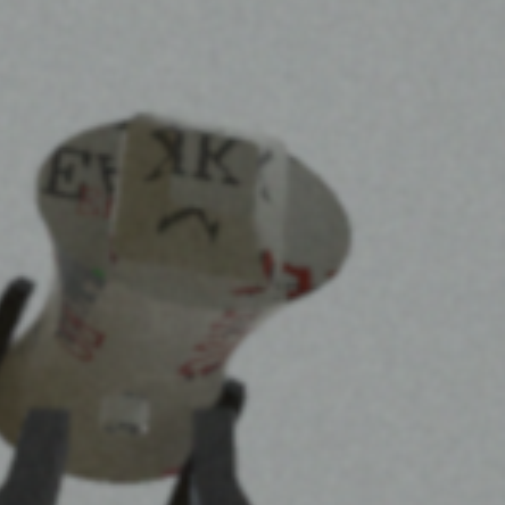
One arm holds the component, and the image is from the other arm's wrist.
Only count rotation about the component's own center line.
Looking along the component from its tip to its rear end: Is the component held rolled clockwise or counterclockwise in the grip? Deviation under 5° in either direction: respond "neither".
Counterclockwise
